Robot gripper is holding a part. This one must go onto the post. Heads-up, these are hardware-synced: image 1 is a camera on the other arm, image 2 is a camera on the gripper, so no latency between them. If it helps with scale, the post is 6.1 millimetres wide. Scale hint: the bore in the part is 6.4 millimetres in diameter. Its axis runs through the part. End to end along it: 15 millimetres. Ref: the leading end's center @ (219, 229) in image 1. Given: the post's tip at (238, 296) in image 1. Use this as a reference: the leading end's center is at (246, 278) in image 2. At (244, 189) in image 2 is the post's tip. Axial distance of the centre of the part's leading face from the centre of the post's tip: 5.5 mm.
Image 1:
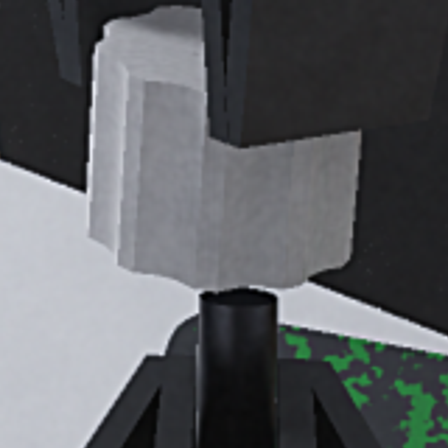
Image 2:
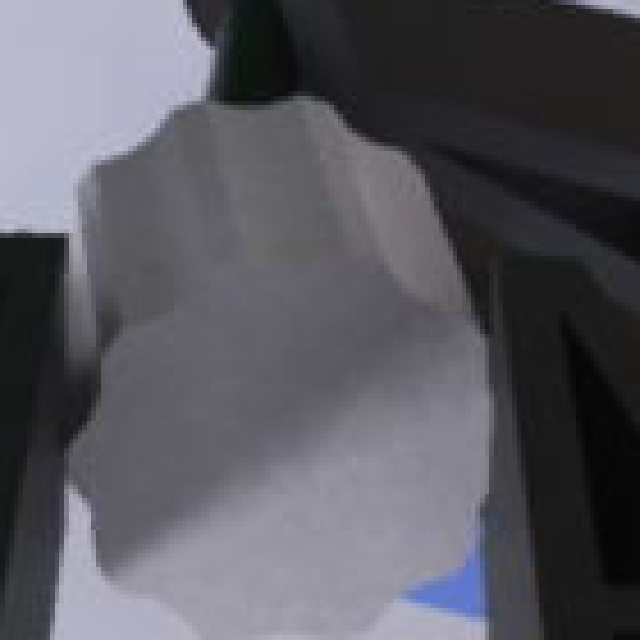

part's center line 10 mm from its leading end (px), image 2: (276, 394)
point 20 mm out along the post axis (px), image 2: (211, 384)
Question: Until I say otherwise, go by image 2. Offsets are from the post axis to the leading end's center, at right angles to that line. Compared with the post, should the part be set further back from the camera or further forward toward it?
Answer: Further forward
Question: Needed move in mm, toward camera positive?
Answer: 2.1 mm
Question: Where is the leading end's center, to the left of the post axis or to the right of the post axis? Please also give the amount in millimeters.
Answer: right, 0.8 mm
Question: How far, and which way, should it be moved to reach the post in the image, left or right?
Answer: 0.8 mm left
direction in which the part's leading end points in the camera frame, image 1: [-0.06, 0.97, 0.22]
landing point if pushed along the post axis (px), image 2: (254, 228)
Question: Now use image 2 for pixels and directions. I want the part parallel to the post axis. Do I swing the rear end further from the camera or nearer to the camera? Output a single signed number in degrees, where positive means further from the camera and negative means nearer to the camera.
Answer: -3
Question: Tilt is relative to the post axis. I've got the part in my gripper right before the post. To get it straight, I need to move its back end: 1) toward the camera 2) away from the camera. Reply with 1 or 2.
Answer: 1
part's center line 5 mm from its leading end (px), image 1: (224, 168)
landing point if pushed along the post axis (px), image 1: (218, 301)
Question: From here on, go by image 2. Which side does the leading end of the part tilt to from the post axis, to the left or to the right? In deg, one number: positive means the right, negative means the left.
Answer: -13
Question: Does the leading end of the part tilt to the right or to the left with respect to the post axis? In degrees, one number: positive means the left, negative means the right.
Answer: 13
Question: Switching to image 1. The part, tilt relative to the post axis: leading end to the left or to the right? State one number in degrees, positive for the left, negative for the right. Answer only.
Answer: 3
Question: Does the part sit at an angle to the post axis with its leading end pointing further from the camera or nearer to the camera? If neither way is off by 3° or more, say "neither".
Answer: further
